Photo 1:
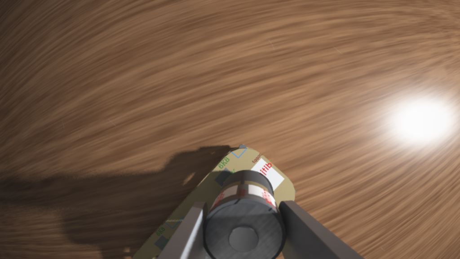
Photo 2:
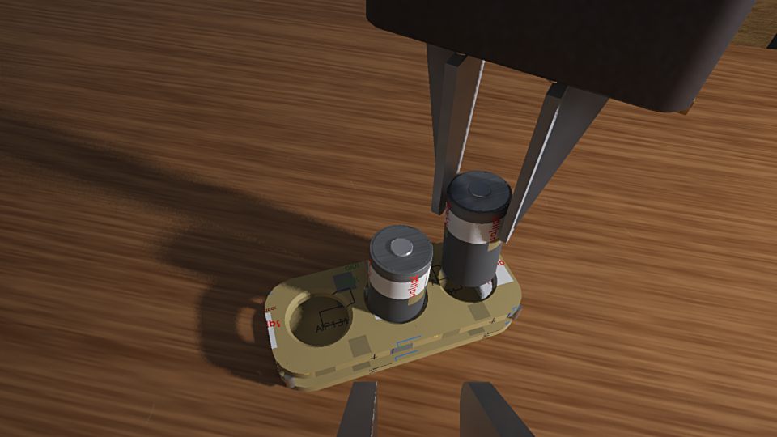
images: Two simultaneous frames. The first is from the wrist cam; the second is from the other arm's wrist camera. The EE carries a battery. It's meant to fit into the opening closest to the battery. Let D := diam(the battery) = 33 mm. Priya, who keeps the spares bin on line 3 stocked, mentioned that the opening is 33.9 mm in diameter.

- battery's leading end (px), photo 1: (245, 194)
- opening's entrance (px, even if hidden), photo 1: (246, 196)
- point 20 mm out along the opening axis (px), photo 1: (249, 205)
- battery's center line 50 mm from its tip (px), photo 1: (244, 226)
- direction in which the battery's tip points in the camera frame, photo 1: [0.09, 0.01, 1.00]
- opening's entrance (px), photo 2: (466, 276)
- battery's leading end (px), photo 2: (468, 265)
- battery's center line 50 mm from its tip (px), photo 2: (477, 206)
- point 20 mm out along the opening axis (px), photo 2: (472, 256)
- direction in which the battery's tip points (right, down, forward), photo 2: [0.04, 0.70, 0.72]
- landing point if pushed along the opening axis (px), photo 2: (466, 271)
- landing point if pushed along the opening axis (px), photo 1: (245, 191)
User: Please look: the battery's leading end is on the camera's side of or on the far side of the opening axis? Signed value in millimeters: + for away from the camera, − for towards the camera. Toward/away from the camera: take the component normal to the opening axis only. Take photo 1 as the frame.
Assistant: -3.7
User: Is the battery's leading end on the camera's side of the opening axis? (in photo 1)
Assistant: yes
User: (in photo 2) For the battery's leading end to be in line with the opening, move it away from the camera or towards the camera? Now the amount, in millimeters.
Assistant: towards, 3.7 mm
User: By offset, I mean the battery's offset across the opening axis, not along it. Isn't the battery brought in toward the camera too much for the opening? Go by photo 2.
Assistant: No
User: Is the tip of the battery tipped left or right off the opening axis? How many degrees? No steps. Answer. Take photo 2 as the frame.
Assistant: right, 5 degrees
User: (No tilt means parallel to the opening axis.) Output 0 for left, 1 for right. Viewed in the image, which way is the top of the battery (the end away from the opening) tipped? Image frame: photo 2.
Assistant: 0
